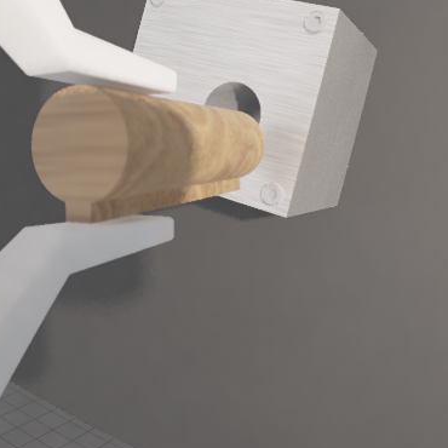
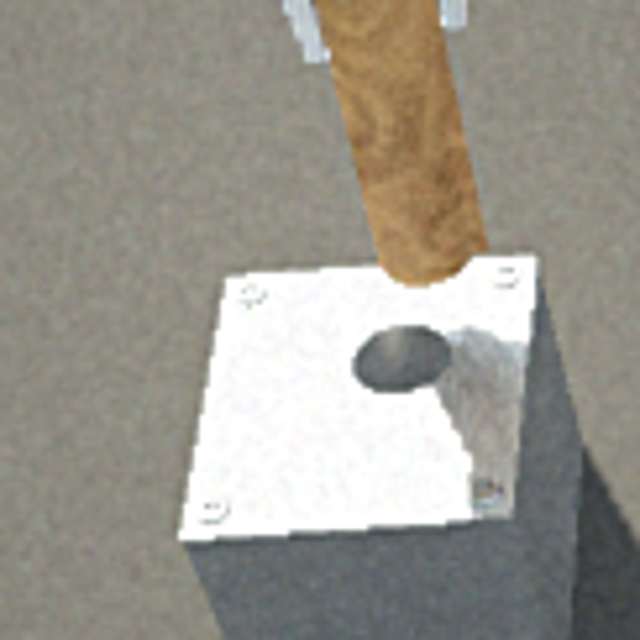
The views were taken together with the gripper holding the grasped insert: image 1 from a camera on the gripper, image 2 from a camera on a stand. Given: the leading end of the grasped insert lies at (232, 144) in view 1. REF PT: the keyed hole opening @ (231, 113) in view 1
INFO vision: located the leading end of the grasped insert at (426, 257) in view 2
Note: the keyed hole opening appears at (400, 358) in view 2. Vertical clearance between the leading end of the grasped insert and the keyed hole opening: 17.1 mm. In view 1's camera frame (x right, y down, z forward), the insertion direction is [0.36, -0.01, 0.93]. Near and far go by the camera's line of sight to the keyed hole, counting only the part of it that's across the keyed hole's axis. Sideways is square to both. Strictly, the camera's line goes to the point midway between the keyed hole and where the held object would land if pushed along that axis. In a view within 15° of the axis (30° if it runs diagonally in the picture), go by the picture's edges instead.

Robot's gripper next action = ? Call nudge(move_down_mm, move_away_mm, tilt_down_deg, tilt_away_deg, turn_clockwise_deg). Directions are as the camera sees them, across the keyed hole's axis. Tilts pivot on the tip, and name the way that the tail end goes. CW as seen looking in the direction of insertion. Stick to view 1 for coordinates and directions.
nudge(-8.7, 10.0, -1, 6, 15)
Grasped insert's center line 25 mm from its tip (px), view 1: (195, 144)
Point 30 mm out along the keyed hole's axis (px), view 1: (181, 103)
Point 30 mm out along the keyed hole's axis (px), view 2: (367, 256)
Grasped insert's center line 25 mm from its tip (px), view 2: (403, 159)
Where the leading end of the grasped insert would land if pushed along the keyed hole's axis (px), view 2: (443, 315)
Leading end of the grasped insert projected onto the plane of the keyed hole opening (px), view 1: (256, 147)
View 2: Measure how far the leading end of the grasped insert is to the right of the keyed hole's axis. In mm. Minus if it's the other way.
10.6
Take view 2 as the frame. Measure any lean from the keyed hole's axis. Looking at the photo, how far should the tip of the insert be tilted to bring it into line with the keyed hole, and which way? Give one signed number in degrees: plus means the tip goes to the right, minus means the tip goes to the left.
3°
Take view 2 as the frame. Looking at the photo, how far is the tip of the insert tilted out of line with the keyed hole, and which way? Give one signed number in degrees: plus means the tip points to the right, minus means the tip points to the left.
-3°
